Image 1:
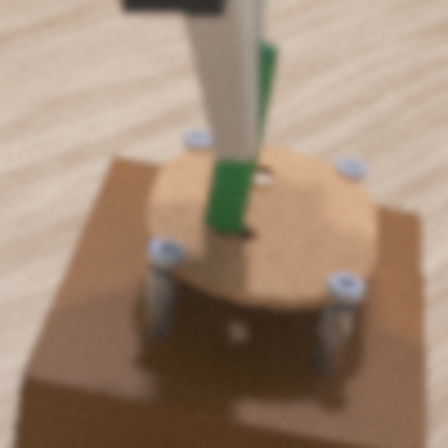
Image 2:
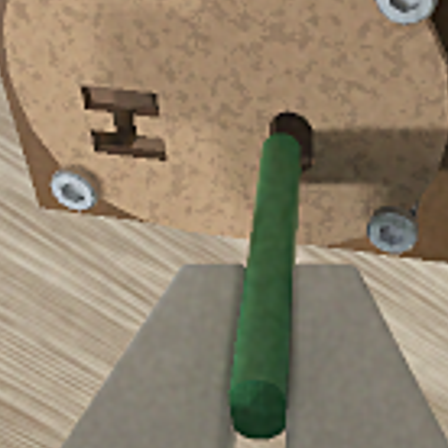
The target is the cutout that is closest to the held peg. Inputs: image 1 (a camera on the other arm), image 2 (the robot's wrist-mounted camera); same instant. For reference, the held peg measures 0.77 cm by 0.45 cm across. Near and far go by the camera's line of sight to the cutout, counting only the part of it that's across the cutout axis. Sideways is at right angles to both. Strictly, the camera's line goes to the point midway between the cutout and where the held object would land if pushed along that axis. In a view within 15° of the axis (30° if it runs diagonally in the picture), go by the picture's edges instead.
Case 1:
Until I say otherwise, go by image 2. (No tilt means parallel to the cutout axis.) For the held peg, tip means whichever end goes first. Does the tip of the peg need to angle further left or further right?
Further right
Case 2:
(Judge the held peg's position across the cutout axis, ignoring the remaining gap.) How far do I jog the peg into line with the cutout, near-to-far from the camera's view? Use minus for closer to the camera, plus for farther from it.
-3 mm
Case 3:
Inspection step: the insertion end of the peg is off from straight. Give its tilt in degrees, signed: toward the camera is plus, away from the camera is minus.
-5.3°
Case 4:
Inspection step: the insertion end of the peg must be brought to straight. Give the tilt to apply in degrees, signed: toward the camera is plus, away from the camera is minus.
5.3°
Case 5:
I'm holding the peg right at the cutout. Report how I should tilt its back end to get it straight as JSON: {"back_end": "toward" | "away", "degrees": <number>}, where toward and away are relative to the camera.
{"back_end": "away", "degrees": 5.3}
